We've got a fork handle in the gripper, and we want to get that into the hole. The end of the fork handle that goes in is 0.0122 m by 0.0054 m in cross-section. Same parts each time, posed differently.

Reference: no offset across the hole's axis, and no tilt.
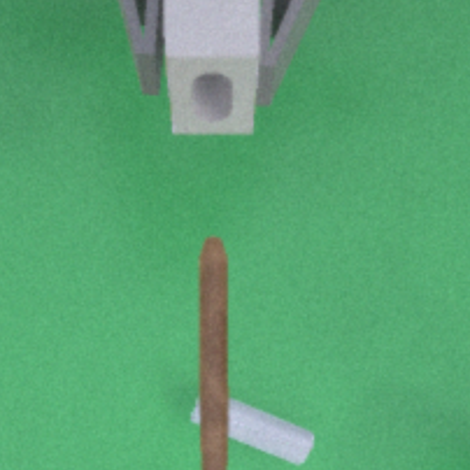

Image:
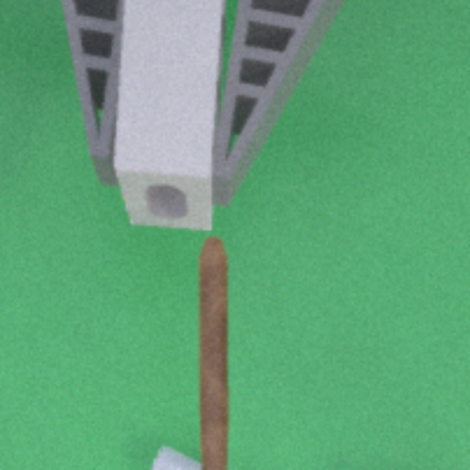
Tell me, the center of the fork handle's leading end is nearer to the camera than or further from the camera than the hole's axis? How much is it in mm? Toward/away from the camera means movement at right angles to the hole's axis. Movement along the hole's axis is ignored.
further, 0.3 mm

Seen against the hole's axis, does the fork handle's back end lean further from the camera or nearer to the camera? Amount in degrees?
nearer, 4°

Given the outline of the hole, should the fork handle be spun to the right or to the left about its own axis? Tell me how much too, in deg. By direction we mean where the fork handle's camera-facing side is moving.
0°

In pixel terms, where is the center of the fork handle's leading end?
[213, 245]

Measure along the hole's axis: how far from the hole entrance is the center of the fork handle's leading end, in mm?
6.8 mm

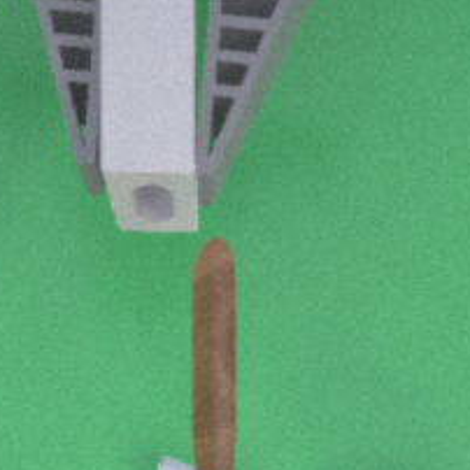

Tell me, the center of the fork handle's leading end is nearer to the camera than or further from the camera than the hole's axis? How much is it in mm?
nearer, 2.8 mm

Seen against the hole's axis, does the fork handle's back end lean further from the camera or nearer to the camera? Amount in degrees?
0°

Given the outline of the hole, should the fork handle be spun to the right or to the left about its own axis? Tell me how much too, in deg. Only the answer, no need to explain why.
left, 27°

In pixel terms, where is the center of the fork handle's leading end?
[212, 245]

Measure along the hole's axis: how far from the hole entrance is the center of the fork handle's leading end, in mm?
9.0 mm

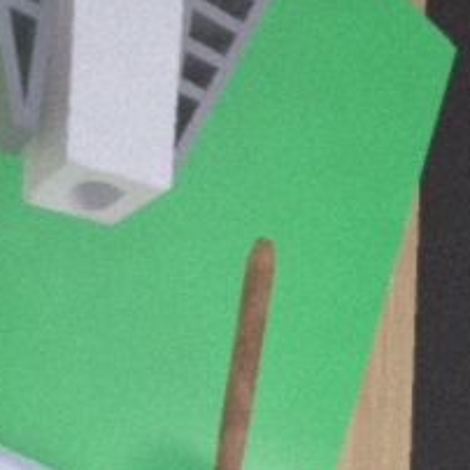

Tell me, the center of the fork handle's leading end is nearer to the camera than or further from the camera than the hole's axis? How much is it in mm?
further, 14.6 mm

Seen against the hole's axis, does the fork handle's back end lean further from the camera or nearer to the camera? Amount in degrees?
nearer, 5°

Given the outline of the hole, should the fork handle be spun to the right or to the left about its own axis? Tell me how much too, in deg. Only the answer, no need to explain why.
right, 30°

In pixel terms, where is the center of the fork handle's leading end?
[263, 245]

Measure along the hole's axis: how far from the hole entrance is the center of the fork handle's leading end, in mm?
0.6 mm

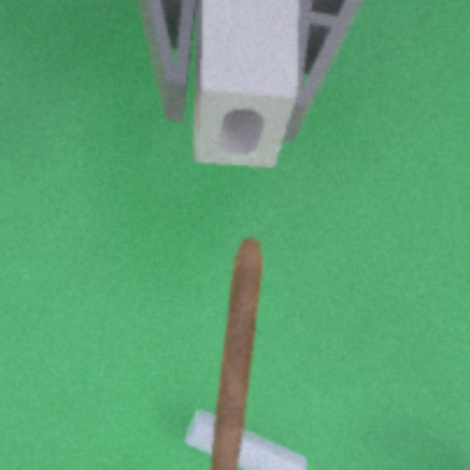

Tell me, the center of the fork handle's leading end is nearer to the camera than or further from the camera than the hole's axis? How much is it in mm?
further, 1.1 mm

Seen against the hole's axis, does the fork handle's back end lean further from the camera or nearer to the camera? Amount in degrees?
0°

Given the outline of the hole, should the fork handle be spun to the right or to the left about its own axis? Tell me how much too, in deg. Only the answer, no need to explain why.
right, 3°

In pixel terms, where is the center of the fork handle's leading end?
[249, 246]

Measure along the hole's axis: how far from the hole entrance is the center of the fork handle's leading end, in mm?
21.0 mm

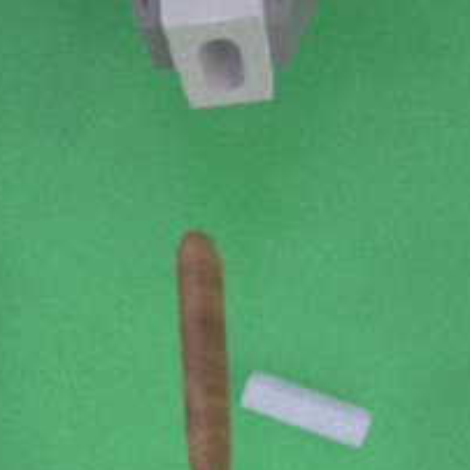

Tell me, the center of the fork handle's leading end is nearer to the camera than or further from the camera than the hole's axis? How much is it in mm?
further, 1.9 mm

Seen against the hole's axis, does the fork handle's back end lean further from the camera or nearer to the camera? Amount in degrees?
further, 4°

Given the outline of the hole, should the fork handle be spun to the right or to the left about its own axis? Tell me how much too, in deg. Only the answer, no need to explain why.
right, 19°

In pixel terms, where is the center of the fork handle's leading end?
[198, 235]

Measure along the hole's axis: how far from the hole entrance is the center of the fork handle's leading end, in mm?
29.1 mm

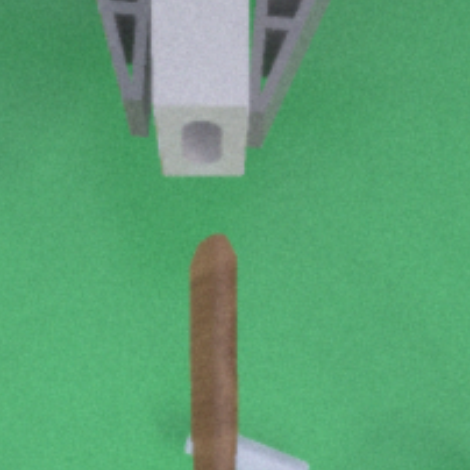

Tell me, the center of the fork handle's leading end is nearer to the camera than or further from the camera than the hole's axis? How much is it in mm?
0.0 mm

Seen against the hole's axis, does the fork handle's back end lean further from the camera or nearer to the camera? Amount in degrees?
further, 1°

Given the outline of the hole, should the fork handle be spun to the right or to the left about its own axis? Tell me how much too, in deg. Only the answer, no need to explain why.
left, 32°

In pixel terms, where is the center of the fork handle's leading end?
[212, 240]

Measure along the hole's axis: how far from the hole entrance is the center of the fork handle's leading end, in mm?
18.2 mm
